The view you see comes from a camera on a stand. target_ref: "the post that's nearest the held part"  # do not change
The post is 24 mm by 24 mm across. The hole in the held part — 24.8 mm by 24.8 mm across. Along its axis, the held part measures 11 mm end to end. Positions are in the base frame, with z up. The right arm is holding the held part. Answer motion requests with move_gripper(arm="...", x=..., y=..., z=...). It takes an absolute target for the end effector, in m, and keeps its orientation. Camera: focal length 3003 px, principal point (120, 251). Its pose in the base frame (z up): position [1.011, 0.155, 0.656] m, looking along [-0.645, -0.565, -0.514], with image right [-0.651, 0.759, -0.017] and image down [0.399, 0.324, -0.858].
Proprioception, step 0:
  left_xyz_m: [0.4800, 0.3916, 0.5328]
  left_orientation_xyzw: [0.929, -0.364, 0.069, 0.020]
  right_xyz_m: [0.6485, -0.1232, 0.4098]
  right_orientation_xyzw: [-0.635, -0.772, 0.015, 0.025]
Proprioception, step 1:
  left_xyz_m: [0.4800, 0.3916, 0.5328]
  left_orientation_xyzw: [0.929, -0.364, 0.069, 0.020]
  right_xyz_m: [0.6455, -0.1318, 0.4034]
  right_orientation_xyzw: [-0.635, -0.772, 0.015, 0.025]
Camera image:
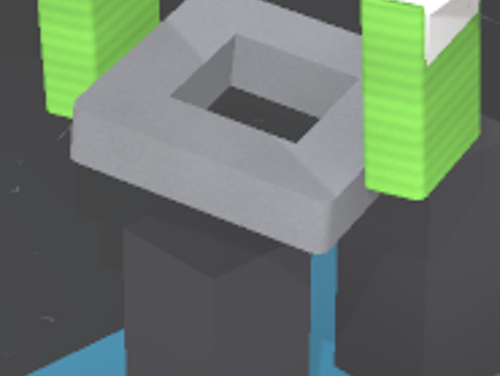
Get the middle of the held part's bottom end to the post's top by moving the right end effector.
move_gripper(arm="right", x=0.6513, y=-0.1367, z=0.3858)
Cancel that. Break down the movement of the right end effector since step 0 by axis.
[-0.0030, -0.0086, -0.0064]
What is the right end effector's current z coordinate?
0.4034 m
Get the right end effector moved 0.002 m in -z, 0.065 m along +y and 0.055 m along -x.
move_gripper(arm="right", x=0.5905, y=-0.0668, z=0.4014)
